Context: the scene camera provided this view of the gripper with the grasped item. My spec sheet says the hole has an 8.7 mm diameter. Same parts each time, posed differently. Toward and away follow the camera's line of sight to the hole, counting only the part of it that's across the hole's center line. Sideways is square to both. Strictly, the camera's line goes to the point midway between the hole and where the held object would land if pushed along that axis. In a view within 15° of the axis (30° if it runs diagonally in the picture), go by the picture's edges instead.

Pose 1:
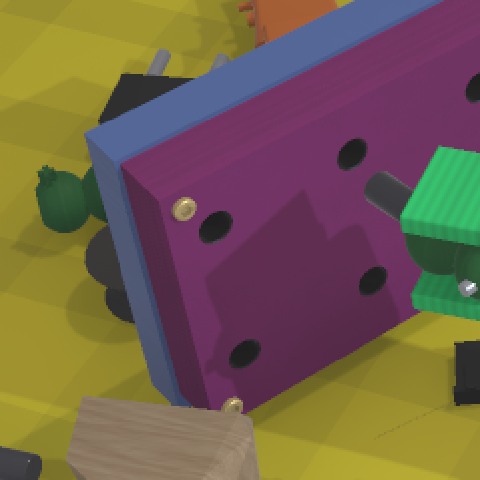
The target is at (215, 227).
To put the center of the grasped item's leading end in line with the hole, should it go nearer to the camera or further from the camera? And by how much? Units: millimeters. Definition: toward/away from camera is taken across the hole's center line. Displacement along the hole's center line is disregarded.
7.6 mm nearer

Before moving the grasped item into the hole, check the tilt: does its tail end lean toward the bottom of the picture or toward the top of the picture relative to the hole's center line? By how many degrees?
5.3° up

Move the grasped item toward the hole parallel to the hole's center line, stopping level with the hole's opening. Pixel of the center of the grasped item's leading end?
(325, 141)

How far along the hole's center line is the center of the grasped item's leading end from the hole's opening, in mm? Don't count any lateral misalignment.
22.4 mm

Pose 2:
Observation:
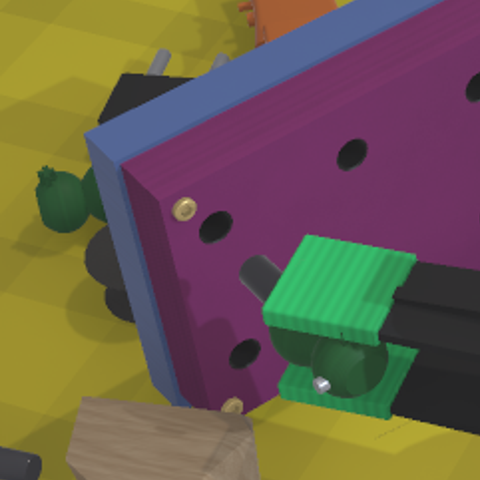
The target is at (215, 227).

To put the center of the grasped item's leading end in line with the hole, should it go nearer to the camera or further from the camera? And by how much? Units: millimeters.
2.5 mm further

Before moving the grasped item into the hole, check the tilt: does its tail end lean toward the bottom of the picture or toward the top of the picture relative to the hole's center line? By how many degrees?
0.0°

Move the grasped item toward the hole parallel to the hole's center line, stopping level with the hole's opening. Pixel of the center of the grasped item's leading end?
(207, 225)

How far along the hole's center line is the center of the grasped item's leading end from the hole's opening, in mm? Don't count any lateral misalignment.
20.4 mm

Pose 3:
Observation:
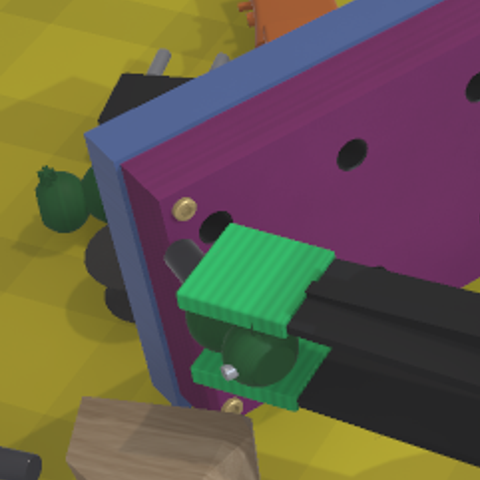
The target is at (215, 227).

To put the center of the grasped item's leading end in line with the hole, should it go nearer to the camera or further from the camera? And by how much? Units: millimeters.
3.2 mm further

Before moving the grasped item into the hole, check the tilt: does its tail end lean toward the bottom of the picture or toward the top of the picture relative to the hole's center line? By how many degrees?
4.6° down

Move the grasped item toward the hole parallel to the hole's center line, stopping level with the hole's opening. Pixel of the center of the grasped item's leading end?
(178, 251)

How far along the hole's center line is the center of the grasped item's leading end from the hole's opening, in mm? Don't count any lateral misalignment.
0.5 mm

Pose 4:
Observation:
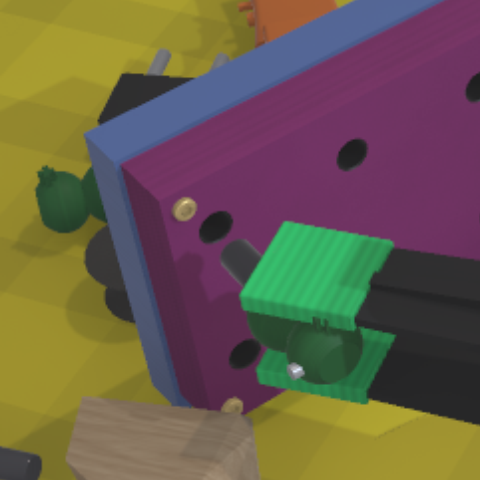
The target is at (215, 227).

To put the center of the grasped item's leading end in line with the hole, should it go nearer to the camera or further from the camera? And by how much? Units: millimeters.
1.9 mm further

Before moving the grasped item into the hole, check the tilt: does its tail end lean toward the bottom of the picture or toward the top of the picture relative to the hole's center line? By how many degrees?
2.1° down

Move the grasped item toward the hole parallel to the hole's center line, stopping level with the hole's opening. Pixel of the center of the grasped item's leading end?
(207, 227)

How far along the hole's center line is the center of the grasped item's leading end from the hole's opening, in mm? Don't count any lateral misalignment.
12.1 mm

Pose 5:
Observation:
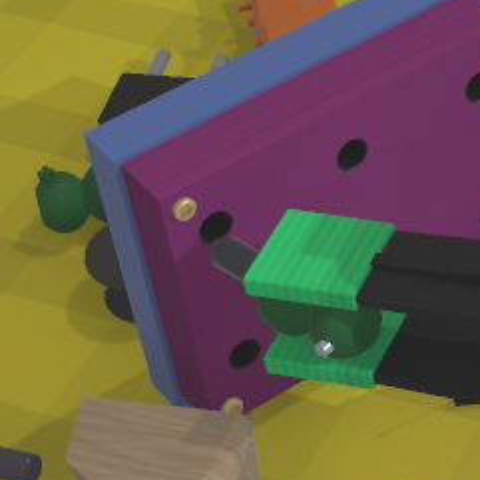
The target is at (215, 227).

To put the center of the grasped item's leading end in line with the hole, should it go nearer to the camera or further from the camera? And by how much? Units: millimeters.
1.6 mm further

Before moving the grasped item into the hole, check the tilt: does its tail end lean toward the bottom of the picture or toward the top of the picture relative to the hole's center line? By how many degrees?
10.6° up

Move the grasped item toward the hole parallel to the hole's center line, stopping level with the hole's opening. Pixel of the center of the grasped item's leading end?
(204, 232)

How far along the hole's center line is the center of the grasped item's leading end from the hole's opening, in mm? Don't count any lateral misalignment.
8.8 mm

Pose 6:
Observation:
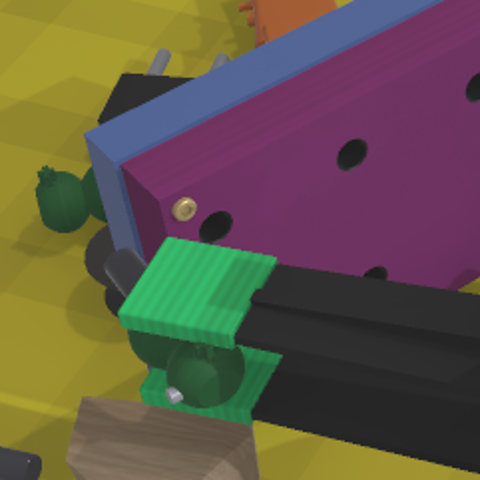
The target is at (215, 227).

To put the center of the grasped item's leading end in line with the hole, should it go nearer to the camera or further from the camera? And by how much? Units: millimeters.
16.2 mm further

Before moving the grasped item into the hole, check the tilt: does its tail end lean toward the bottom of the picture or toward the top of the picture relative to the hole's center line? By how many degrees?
5.5° down

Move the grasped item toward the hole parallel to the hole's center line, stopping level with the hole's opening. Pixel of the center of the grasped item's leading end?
(116, 257)

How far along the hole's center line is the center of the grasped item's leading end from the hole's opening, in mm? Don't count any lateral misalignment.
1.7 mm

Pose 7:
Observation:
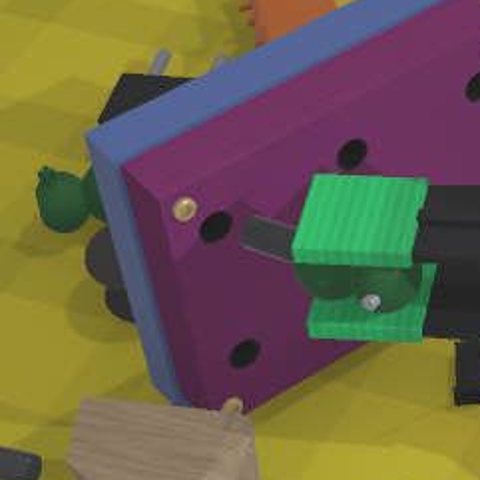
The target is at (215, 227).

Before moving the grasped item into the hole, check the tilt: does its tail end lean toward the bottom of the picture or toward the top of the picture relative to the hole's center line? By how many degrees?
20.4° up

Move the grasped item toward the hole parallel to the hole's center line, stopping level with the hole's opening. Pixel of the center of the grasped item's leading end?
(229, 212)

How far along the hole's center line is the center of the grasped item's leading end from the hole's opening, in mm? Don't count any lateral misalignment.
9.4 mm

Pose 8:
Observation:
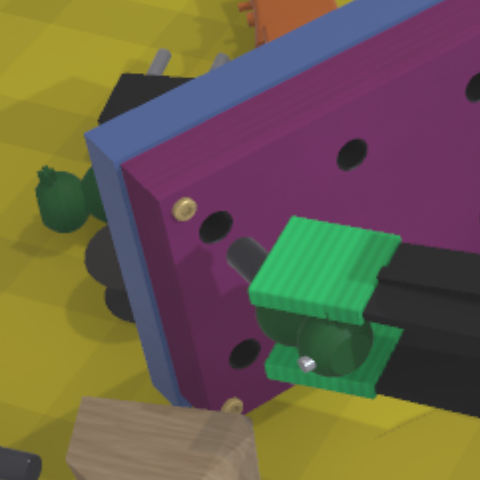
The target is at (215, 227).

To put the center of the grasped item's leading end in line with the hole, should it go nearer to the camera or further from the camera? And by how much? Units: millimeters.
0.0 mm

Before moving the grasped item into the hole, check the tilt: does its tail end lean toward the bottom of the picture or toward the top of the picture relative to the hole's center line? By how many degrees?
0.0°

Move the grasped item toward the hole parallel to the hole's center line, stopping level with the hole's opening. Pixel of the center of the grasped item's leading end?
(215, 227)

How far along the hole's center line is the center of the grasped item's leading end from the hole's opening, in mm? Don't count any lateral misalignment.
11.2 mm
